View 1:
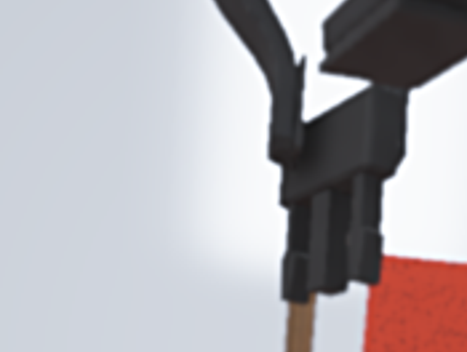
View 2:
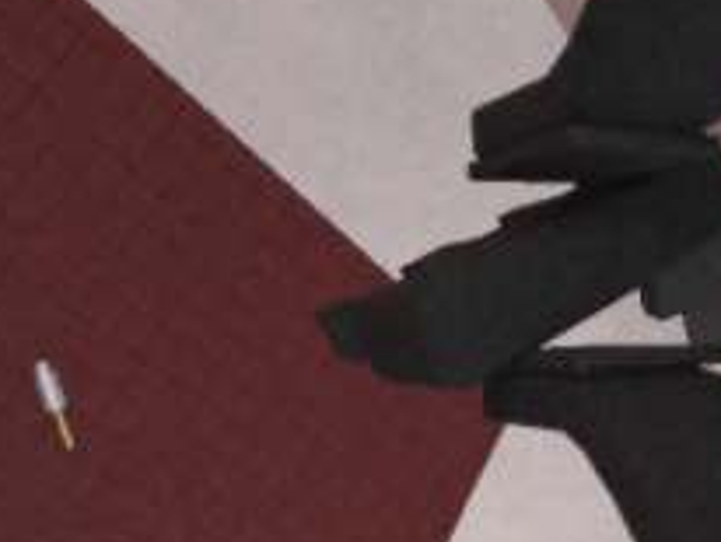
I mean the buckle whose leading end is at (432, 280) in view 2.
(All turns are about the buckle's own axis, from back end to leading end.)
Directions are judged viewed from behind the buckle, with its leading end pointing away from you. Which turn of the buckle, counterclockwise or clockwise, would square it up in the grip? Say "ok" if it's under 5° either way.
Clockwise

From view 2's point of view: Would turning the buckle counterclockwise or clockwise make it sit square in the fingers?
Clockwise

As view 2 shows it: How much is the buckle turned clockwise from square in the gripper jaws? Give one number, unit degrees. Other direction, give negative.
-26

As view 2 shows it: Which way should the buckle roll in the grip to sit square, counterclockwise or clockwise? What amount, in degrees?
26° clockwise

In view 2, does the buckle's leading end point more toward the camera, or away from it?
Away
